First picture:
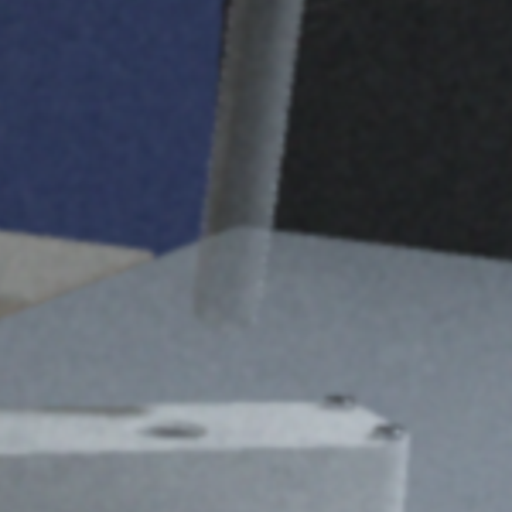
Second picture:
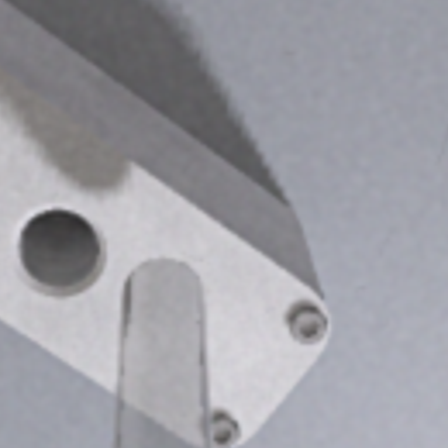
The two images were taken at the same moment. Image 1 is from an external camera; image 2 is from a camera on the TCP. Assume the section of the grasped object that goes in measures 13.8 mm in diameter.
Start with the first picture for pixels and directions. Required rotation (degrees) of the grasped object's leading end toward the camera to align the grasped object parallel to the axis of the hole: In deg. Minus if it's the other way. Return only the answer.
+3
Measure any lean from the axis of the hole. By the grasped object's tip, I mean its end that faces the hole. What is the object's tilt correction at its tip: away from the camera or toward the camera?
The tip needs 3° toward the camera.
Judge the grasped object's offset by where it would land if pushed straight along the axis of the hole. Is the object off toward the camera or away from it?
away
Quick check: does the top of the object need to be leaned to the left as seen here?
Yes.
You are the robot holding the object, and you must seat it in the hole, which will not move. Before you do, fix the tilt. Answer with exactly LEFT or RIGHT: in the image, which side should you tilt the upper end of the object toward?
LEFT
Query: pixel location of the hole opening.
x=166, y=429
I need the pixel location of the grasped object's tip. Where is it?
x=221, y=334
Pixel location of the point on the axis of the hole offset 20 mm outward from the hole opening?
x=172, y=330
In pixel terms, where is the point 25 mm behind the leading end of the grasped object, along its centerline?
x=237, y=214
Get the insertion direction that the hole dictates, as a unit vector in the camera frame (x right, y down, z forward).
[-0.07, 0.93, 0.35]
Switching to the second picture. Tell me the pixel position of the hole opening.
x=58, y=251
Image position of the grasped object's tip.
x=163, y=282
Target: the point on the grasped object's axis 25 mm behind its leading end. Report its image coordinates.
x=163, y=351
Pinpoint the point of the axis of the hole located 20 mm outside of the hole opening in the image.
x=52, y=289
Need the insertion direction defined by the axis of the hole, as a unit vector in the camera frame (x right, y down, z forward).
[-0.02, -0.47, 0.88]
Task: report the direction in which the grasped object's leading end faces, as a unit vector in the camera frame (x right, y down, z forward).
[0.00, -0.55, 0.84]
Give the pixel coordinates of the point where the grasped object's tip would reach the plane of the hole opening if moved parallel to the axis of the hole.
x=162, y=250
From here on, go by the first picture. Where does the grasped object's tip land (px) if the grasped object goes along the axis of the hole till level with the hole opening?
x=215, y=415
